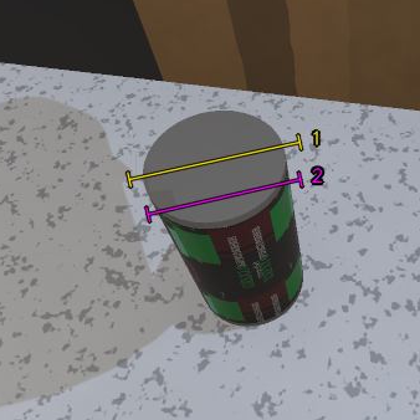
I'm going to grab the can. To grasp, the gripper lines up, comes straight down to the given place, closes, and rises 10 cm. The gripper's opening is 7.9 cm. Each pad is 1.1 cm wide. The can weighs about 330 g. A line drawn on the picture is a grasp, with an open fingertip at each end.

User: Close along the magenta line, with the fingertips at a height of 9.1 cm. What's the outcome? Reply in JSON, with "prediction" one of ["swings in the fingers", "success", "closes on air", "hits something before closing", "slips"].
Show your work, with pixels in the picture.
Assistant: Open fingertips: (148, 214) and (300, 179)
Way in: clear.
The fingers overlap it by 3.1 cm from their tips.
Width at the pads: 6.5 cm
Once gripped, the pads press on it head-on.
Weight: about 330 g
Center of mass: (237, 230), 0.3 cm horizontally from the middle of where it's gripped
The pads can hold that.
Answer: {"prediction": "success"}
